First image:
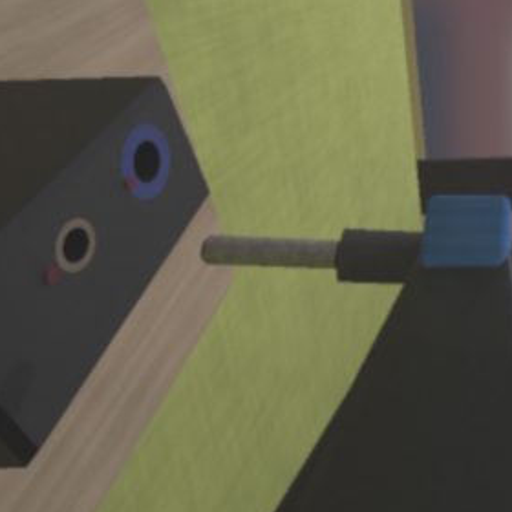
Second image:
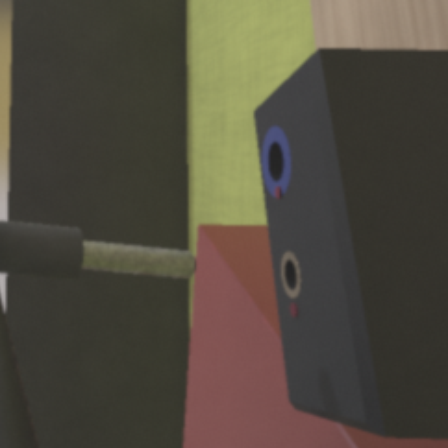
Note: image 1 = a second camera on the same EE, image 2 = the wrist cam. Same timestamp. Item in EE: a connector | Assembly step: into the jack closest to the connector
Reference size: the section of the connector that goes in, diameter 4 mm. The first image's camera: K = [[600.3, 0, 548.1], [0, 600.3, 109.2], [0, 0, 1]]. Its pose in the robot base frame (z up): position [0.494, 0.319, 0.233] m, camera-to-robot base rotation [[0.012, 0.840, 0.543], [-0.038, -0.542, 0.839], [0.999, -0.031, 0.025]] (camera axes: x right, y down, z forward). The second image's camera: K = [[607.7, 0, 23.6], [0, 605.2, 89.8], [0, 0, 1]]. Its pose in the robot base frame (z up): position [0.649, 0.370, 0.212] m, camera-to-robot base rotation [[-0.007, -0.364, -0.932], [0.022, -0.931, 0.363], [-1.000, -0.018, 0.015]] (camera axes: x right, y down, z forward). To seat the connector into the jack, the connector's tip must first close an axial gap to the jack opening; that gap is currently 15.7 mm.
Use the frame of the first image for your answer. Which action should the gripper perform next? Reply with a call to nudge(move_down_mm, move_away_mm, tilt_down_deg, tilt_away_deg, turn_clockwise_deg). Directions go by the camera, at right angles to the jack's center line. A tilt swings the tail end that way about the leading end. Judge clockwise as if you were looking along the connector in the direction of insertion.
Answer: nudge(-1.1, -2.3, -5, -9, 0)
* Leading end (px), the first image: (204, 249)
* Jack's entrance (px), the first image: (75, 245)
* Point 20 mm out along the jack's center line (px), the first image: (228, 239)
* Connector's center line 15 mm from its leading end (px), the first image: (319, 253)
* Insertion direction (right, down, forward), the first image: [-1.00, 0.03, -0.02]
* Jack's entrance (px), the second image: (290, 274)
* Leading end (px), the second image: (192, 265)
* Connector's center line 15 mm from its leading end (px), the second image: (96, 255)
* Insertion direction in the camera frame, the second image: [1.00, 0.02, -0.01]
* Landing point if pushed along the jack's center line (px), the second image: (296, 267)
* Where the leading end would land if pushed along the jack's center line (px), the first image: (87, 253)
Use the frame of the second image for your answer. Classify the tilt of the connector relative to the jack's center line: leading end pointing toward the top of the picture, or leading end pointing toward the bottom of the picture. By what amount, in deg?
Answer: 4° down
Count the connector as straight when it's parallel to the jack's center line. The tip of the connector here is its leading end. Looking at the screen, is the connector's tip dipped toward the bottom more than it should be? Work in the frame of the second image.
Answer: Yes
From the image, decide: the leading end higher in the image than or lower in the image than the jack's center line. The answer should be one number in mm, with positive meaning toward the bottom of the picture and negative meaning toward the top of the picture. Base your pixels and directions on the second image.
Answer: -1
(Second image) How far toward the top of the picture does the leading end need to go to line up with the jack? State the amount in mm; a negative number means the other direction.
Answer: -1
